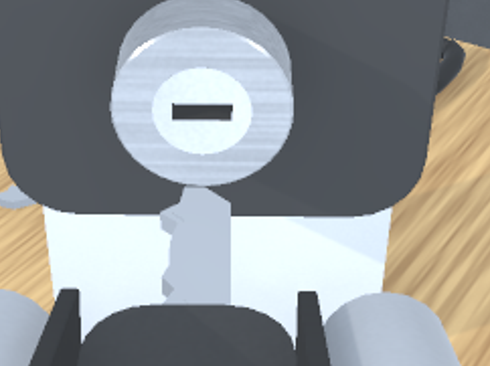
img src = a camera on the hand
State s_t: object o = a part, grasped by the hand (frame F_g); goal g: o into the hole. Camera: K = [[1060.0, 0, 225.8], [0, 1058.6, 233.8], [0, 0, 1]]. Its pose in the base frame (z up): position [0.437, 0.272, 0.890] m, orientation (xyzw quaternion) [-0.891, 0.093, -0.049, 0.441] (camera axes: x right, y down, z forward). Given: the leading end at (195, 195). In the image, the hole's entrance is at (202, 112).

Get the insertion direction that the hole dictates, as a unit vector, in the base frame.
[0.22, 0.98, 0.00]
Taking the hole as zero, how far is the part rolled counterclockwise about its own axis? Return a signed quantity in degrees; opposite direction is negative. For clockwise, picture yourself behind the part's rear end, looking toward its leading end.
0
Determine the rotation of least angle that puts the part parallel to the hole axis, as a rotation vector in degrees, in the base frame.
[-1, 0, -1]
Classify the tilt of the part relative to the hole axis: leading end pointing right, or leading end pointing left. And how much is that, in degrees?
1° left
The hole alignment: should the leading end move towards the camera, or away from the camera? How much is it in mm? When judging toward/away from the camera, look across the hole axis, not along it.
6 mm away
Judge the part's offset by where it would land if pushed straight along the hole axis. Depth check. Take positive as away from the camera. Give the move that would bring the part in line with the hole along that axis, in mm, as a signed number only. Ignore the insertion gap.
+6
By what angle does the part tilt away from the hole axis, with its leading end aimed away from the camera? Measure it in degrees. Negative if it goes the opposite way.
-1
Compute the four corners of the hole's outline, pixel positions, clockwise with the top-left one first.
(171, 103), (232, 104), (232, 120), (172, 120)
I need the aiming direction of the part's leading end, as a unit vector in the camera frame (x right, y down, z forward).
[0.00, -0.63, 0.78]
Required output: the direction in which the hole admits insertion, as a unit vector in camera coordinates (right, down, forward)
[0.01, -0.61, 0.80]
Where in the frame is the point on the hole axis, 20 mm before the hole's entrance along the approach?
(197, 192)
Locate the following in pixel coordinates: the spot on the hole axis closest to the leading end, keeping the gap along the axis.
(195, 235)
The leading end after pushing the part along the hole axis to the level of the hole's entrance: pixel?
(202, 75)
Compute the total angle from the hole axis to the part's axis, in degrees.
2
